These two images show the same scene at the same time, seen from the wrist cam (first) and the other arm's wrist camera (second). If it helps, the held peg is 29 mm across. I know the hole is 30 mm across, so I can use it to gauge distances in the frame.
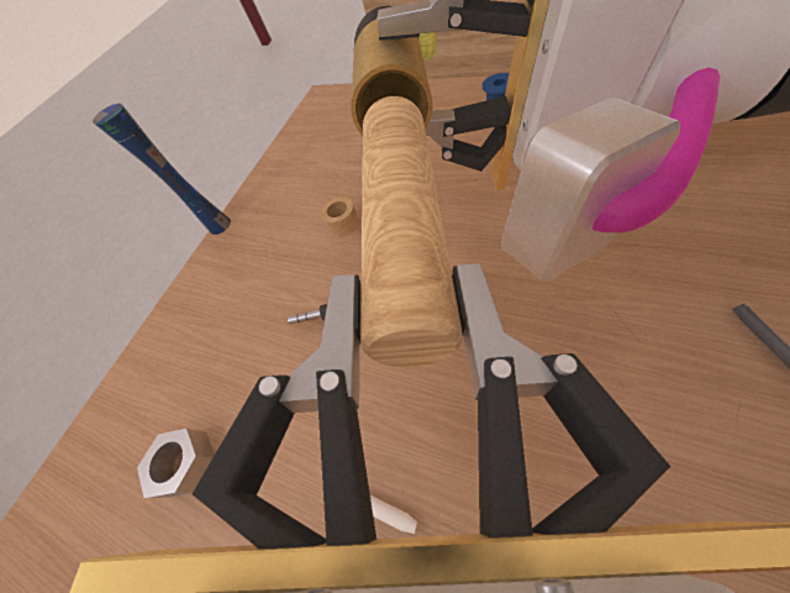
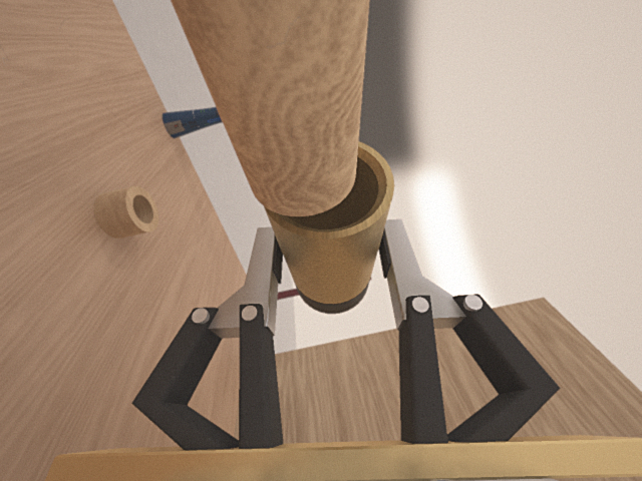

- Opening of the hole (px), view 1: x=391, y=110
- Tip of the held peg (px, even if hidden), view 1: x=393, y=126
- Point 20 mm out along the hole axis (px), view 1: x=393, y=134
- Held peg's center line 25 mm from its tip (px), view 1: x=395, y=157
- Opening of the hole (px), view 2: x=326, y=181
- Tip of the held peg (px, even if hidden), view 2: x=303, y=178
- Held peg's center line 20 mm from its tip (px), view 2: x=292, y=113
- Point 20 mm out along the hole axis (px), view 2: x=322, y=119
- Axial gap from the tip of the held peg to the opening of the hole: 1.9 mm
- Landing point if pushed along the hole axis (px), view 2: x=304, y=182
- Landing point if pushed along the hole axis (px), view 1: x=393, y=124
